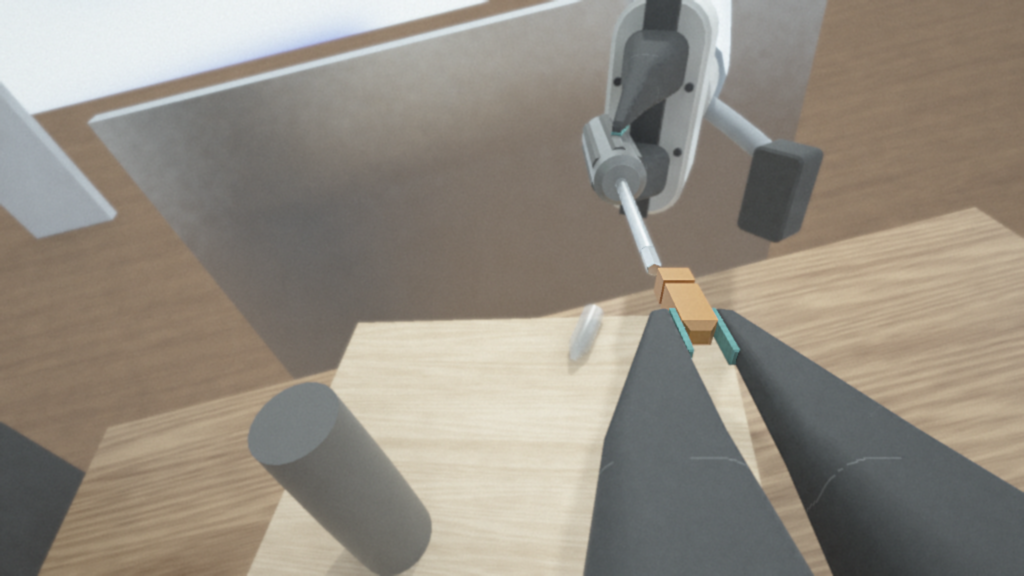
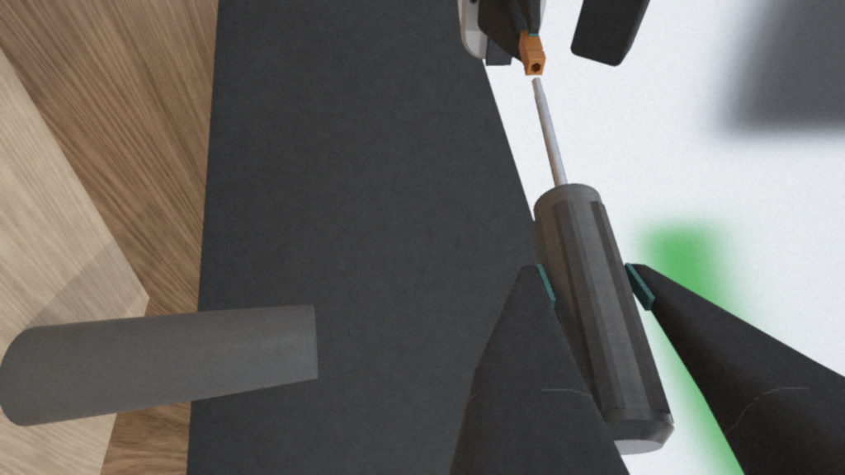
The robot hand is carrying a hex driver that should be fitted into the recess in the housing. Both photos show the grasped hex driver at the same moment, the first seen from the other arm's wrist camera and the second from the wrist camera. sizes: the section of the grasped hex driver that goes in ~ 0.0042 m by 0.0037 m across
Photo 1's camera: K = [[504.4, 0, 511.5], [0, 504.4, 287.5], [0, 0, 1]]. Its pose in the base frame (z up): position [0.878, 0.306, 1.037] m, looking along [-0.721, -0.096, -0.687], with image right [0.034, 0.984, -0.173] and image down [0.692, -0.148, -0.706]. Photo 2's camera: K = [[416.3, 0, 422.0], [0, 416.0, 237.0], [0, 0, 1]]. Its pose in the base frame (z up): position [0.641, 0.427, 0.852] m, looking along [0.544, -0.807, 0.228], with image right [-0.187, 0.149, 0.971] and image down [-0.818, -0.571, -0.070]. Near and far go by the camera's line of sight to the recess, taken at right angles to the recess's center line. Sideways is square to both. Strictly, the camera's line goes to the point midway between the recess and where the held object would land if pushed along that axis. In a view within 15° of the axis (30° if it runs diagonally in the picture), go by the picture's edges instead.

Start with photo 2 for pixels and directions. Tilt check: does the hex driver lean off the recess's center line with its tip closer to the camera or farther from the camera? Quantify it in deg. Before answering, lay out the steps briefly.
Tip at (536, 81)
50 mm back along its center line: (555, 162)
If it were straight, that would be at (558, 167)
The difference has a component of 6.0 px closer to the camera
At about 1.98 px/mm, that's 6.0 / 1.98 = 3.0 mm
Its rear end leans asin(3.0 / 50) = 3° that way, so its tip points farther from the camera
So: farther, 3°
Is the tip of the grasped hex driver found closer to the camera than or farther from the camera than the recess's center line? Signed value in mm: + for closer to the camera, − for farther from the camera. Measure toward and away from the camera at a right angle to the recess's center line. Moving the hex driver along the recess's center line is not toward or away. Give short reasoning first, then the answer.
Photo 2: tip at (536, 81), recess at (535, 67)
Photo 1: tip at (654, 269), recess at (670, 279)
Let g be the gap along the axis, d the offset away from photo 2's camera, and s the offset to the right in photo 2
s ≈ -1.2 mm
In photo 2 it looks 5.0 mm out along the axis: 0.58 g + 0.82 d = 5.0
In photo 1 it looks -2.6 mm across the axis (right is positive): -0.59 d + 0.81 s = -2.6
Solving: g = 4.7 mm, d = 2.8 mm
So: -2.8
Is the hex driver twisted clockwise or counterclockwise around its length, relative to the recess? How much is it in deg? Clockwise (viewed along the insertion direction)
counterclockwise, 20°
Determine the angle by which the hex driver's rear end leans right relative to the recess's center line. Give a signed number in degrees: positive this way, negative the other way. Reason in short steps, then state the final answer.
Tip at (536, 81)
50 mm back along its center line: (555, 162)
If it were straight, that would be at (558, 167)
The difference has a component of 1.3 px left
At about 3.1 px/mm, that's 1.3 / 3.1 = 0.4 mm
Its rear end leans asin(0.4 / 50) = 0° that way
So: 0
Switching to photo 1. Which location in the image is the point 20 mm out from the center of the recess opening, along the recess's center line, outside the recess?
(652, 242)
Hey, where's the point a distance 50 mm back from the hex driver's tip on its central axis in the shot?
(627, 200)
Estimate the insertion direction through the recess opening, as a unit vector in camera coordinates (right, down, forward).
[0.00, 0.55, -0.84]
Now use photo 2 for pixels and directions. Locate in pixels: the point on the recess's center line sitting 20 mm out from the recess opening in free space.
(543, 97)
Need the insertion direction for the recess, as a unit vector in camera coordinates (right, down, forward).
[0.00, -0.82, 0.58]
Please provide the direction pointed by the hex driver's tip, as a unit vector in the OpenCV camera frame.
[0.03, -0.79, 0.62]
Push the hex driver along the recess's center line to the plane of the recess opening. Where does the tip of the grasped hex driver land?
(534, 74)
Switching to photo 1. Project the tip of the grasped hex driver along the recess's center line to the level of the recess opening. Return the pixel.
(658, 279)
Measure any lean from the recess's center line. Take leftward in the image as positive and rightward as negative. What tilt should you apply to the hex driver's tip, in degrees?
-2°
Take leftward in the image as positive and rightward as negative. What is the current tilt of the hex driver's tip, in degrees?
2°
